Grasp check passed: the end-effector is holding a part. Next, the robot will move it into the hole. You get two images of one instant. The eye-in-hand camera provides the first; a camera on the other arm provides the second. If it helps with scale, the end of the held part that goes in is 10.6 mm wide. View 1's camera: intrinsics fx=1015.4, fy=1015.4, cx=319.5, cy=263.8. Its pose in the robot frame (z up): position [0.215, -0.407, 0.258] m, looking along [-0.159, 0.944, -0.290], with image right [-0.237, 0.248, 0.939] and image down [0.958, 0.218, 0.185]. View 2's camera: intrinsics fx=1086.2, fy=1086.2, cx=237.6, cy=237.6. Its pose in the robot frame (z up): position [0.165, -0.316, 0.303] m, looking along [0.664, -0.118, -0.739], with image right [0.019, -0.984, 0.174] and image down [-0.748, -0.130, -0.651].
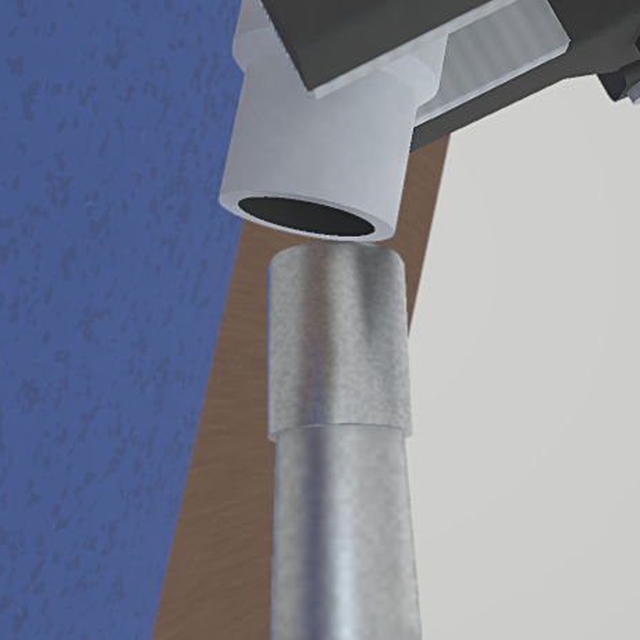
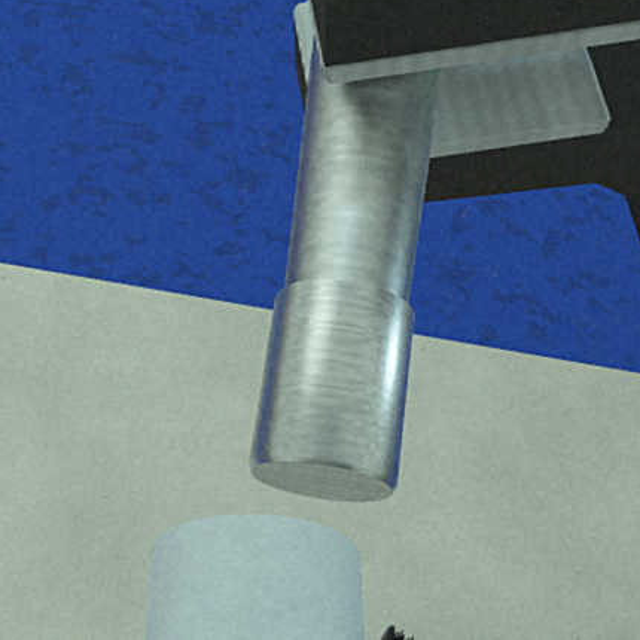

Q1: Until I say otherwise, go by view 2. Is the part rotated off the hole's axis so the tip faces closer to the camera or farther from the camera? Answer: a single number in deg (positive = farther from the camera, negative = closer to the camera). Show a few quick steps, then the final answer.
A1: Tip at (321,482)
30 mm back along its center line: (368,124)
If it were straight, that would be at (314,166)
The difference has a component of 51.1 px closer to the camera
At about 8.1 px/mm, that's 51.1 / 8.1 = 6.3 mm
Its tail end leans asin(6.3 / 30) = 12° that way, so its tip points farther from the camera
So: 12
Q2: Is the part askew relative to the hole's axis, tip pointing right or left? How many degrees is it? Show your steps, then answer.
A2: Tip at (321,482)
30 mm back along its center line: (368,124)
If it were straight, that would be at (314,166)
The difference has a component of 50.3 px right
At about 11.8 px/mm, that's 50.3 / 11.8 = 4.3 mm
Its tail end leans asin(4.3 / 30) = 8° that way, so its tip points left
So: 8 degrees left
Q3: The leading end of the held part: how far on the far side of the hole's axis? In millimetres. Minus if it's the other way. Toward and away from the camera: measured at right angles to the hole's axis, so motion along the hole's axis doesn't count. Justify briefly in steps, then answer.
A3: View 2: tip at (321,482), hole at (255,557)
View 1: tip at (335,263), hole at (306,217)
Let g be the gap along the axis, d the offset away from view 2's camera, and s the offset to the right in view 2
s ≈ 4.6 mm
In view 2 it looks 5.2 mm out along the axis: 0.93 g - 0.37 d + 0.01 s = 5.2
In view 1 it looks 2.9 mm across the axis (right is positive): -0.99 d - 0.1 s = 2.9
Solving: g = 4.2 mm, d = -3.4 mm
So: -3.4
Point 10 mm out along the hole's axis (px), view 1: (283,335)
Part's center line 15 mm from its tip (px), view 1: (340,458)
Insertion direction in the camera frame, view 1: [0.18, -0.97, 0.17]
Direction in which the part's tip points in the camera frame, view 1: [-0.02, -0.95, 0.32]
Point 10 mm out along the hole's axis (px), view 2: (258,431)
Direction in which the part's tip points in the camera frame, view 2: [-0.16, 0.89, -0.43]
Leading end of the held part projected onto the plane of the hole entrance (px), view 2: (322,539)
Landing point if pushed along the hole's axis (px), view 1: (345,211)
